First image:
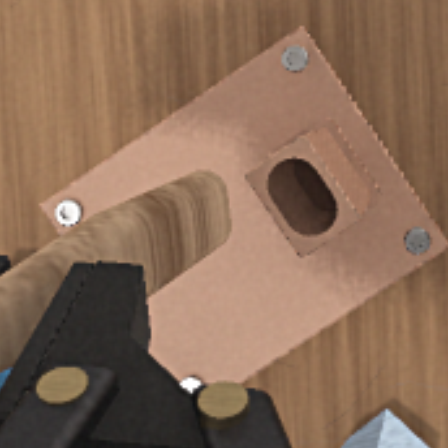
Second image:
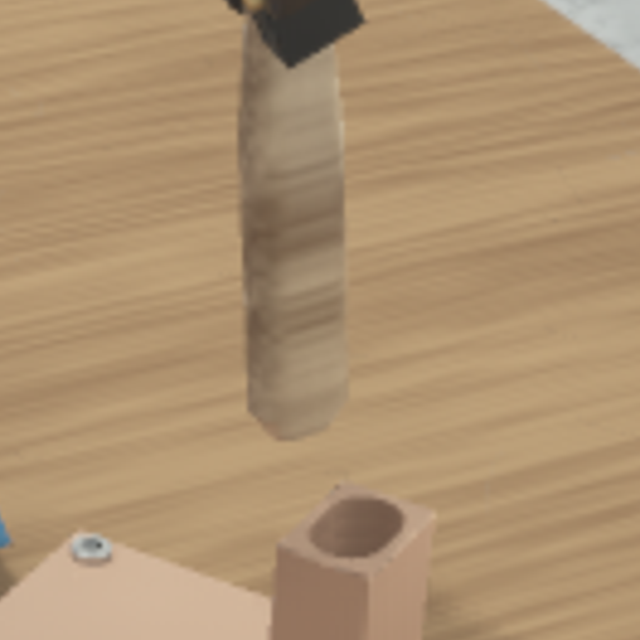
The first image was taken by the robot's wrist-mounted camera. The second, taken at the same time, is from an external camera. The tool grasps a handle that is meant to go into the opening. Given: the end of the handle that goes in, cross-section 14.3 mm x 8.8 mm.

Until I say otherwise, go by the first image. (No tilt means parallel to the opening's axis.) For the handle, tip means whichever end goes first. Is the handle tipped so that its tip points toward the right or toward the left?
Its tip points toward the right.

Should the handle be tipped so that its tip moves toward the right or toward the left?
Its tip should move toward the left.

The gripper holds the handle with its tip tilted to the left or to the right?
The tip is tilted to the right.

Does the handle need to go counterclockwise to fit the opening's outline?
Yes

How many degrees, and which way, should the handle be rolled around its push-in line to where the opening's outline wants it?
29° counterclockwise.

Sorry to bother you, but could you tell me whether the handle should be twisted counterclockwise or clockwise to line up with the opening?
Counterclockwise

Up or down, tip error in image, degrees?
Up 3°

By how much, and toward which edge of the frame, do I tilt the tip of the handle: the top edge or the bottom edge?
3° toward the bottom edge

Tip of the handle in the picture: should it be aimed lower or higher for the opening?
lower

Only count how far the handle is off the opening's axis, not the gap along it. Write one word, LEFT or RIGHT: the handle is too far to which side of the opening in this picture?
LEFT

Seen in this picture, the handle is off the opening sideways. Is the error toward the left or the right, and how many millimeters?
Toward the left, 15.3 mm

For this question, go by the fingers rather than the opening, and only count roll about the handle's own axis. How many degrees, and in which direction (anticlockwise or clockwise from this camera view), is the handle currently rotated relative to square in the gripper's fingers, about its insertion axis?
10°, anticlockwise

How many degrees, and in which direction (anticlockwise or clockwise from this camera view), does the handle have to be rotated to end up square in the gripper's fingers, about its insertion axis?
10°, clockwise

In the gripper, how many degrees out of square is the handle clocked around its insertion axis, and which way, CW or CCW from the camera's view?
10° CCW

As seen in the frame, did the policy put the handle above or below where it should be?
Below

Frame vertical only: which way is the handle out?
Toward the bottom

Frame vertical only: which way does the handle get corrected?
Toward the top
